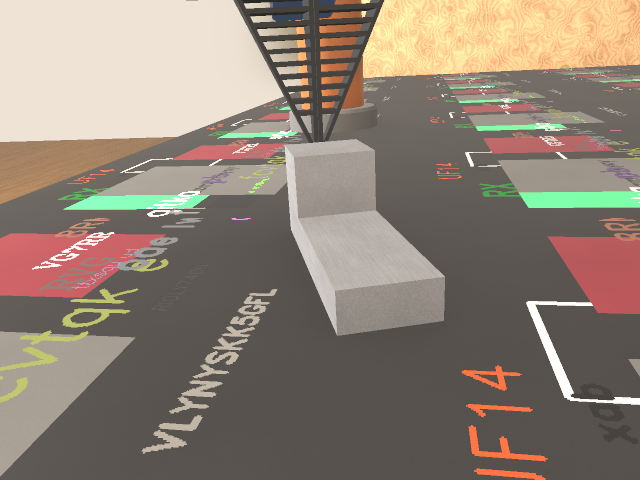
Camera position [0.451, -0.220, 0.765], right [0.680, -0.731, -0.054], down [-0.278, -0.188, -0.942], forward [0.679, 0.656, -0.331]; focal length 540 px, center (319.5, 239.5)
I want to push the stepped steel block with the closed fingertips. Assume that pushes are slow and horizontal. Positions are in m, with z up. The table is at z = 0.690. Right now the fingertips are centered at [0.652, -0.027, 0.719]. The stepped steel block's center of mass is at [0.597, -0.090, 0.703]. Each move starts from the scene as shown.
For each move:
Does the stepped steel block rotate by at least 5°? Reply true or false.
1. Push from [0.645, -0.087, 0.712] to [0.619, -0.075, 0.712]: true
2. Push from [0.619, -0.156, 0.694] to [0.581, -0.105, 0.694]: true
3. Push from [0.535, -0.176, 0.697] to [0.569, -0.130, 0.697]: false
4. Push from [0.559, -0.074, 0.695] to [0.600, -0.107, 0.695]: true
